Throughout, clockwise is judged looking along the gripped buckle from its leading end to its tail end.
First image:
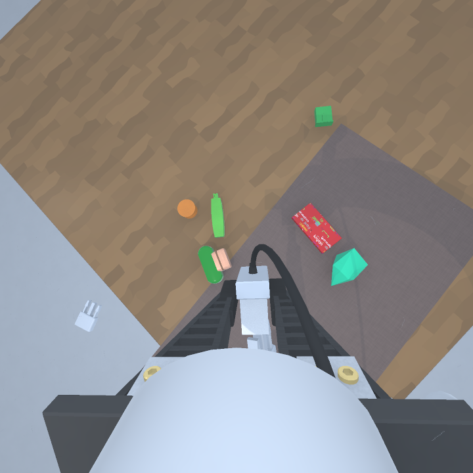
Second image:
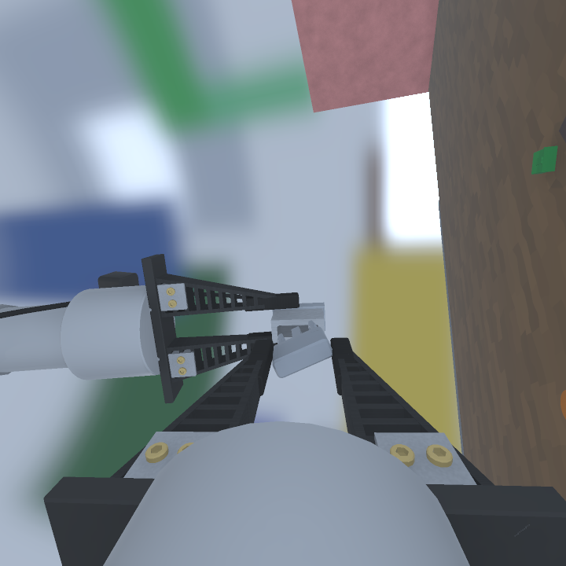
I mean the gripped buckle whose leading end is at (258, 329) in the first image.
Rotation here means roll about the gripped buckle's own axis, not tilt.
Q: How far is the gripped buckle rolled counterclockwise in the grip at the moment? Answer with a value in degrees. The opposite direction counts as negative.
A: -21
